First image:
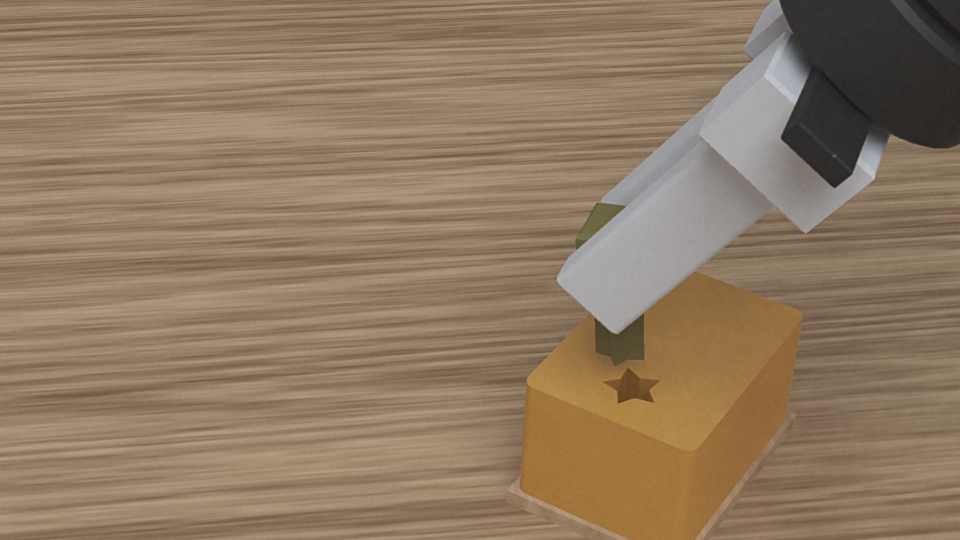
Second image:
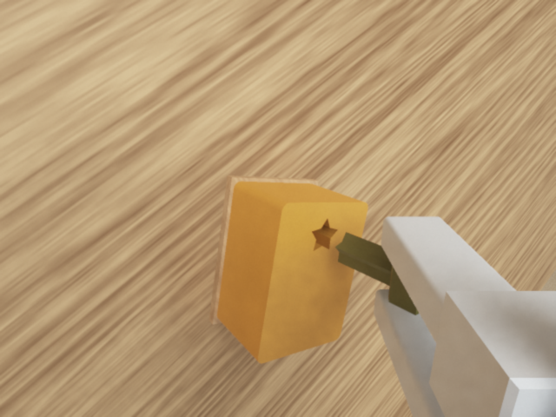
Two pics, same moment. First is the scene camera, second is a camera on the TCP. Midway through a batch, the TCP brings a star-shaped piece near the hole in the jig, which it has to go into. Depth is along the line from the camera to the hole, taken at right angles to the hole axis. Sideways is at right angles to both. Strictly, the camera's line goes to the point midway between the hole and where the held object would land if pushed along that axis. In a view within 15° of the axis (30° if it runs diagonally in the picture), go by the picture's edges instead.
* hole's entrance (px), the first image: x=632, y=387
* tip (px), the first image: x=622, y=351
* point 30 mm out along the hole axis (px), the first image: x=642, y=294
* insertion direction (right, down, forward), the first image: [-0.04, 0.81, 0.59]
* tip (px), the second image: x=344, y=246
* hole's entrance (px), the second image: x=324, y=236
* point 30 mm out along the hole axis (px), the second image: x=379, y=263
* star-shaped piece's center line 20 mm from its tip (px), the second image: x=386, y=264
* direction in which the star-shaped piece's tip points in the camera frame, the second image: [-0.67, -0.27, 0.70]
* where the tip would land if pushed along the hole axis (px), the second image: x=331, y=240
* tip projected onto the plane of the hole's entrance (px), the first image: x=619, y=376
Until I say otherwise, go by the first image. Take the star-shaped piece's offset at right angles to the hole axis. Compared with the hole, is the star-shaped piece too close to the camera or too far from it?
Too far
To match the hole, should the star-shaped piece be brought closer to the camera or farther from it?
Closer
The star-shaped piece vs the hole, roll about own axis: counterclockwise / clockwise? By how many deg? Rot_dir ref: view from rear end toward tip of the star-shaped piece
counterclockwise, 12°
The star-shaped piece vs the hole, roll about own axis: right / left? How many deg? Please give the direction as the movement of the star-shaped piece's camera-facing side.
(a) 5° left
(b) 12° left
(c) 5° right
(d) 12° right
d
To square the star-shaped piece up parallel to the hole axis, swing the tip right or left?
left
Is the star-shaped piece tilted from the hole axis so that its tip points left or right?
right
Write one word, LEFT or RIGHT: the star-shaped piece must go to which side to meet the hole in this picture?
RIGHT
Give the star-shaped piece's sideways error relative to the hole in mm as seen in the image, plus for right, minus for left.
-3.6 mm
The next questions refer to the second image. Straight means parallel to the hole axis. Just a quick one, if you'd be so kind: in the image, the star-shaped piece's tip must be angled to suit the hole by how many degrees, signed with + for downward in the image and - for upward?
-3°
